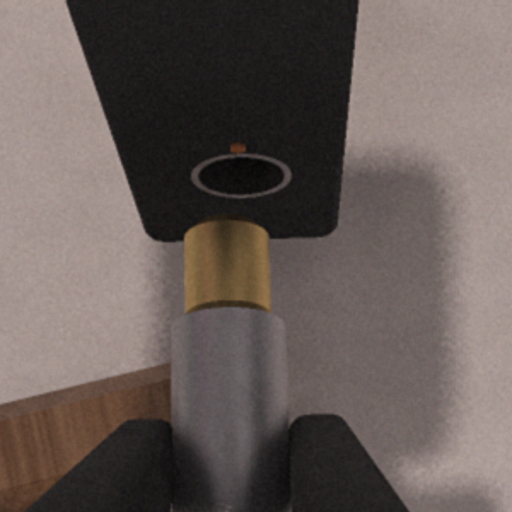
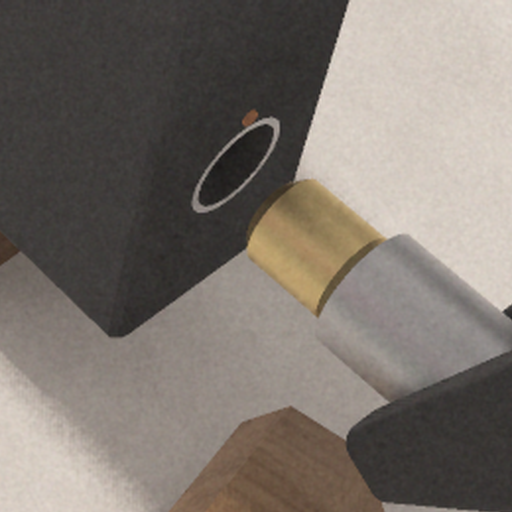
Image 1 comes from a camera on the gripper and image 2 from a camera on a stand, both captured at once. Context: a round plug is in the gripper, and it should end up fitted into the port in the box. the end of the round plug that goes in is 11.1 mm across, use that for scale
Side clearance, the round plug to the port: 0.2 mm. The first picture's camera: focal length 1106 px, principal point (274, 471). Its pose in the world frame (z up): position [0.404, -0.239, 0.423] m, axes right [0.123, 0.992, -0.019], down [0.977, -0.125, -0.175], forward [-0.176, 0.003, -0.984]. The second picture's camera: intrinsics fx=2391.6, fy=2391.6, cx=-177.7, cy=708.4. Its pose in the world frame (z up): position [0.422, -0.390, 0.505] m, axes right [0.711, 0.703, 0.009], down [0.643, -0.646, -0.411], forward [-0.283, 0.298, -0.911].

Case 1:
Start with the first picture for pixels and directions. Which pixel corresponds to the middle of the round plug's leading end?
(226, 227)
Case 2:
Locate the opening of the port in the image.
(241, 176)
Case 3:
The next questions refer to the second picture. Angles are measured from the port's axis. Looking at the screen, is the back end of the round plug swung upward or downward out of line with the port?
upward
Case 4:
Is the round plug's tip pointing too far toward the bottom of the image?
Yes
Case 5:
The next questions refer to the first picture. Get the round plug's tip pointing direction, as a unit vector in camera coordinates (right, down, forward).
[-0.03, -0.97, 0.23]
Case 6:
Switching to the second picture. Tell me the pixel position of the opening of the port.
(235, 165)
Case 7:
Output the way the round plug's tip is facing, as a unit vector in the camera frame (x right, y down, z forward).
[-0.64, -0.68, 0.36]
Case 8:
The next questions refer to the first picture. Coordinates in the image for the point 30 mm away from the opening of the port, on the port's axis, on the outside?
(245, 395)
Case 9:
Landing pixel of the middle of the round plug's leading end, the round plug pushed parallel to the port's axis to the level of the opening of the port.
(225, 172)
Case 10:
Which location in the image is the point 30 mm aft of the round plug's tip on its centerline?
(231, 450)
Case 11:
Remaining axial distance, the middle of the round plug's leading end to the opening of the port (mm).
8 mm
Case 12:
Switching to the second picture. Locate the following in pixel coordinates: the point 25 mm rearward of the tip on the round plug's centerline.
(438, 351)
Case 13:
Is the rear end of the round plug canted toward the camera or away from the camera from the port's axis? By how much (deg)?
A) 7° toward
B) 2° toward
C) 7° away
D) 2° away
B
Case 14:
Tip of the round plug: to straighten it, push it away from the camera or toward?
Toward
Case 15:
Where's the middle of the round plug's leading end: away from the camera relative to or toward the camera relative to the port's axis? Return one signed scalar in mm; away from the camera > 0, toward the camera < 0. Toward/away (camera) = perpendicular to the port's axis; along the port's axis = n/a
-2
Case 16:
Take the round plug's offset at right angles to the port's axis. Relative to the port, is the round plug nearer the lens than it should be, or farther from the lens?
Nearer
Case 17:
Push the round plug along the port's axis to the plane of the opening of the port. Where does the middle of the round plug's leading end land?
(224, 167)
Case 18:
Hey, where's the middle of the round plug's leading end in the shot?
(272, 211)
